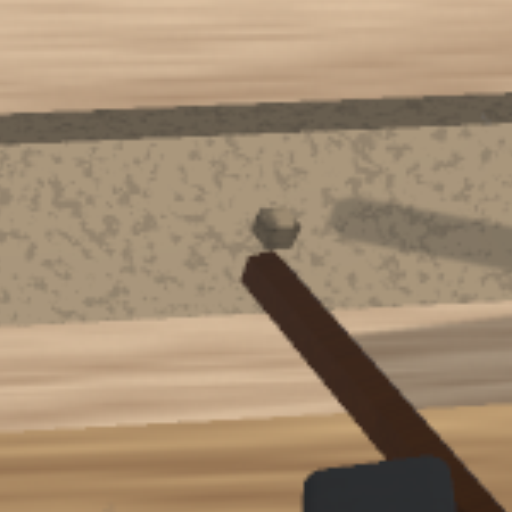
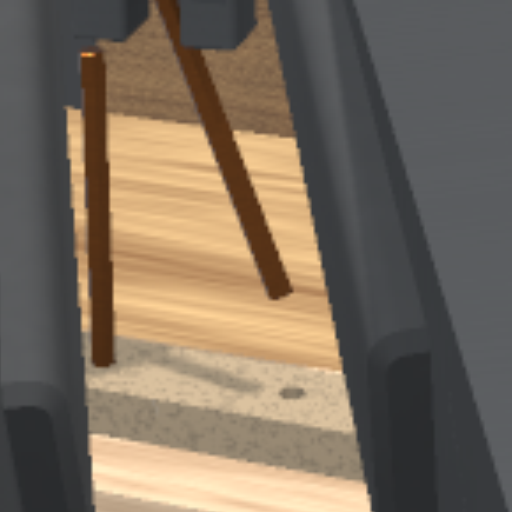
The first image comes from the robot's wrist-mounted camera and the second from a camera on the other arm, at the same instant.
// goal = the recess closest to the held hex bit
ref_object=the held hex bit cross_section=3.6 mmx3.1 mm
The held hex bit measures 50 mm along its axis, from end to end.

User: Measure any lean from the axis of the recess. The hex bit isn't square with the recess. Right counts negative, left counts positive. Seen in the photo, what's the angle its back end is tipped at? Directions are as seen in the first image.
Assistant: -21°
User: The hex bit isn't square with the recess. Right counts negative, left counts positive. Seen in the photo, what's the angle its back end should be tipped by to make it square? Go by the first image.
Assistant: 21°
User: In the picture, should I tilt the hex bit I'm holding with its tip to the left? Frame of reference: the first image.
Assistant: No
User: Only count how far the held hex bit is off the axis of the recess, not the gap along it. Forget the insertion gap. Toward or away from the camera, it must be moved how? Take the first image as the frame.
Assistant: Away from the camera
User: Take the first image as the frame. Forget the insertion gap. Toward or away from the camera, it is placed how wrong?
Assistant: Too much toward the camera
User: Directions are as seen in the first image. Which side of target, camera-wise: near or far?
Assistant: Near.
